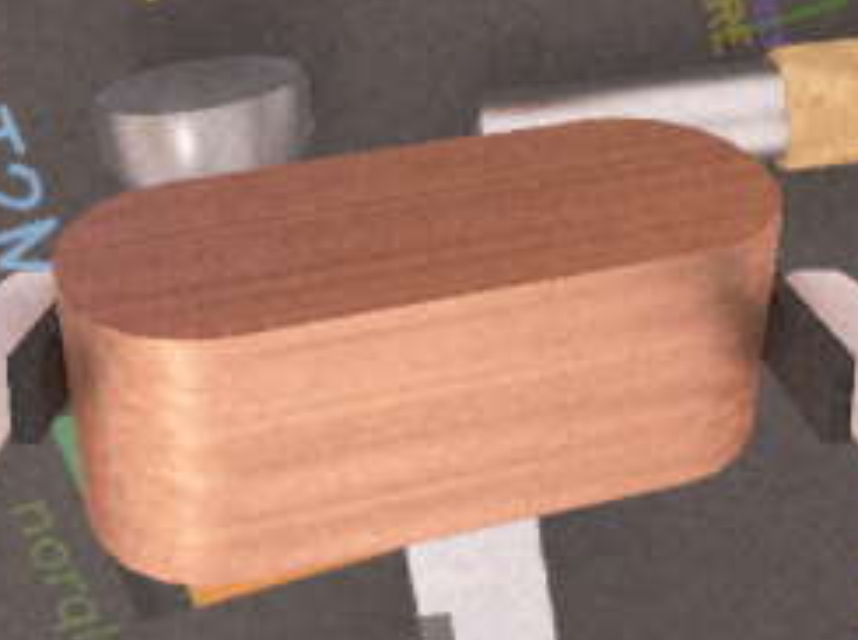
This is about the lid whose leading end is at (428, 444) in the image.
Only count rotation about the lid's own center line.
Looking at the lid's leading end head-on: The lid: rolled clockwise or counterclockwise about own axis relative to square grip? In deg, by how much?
18° clockwise
